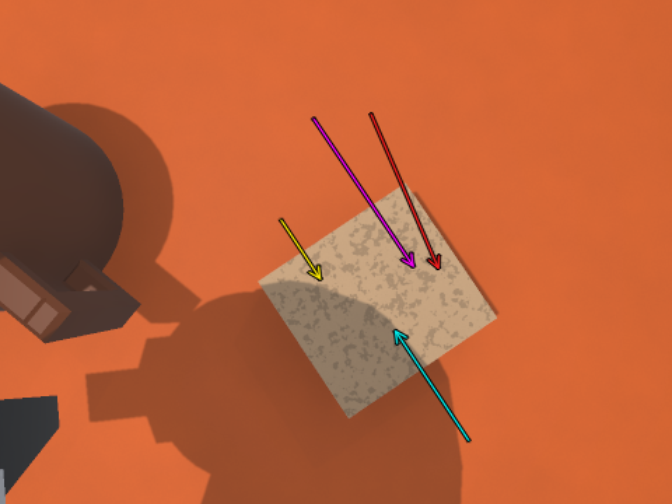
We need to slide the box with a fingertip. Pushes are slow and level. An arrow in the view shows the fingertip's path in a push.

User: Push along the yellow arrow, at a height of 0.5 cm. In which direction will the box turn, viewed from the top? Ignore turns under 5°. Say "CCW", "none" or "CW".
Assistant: CCW
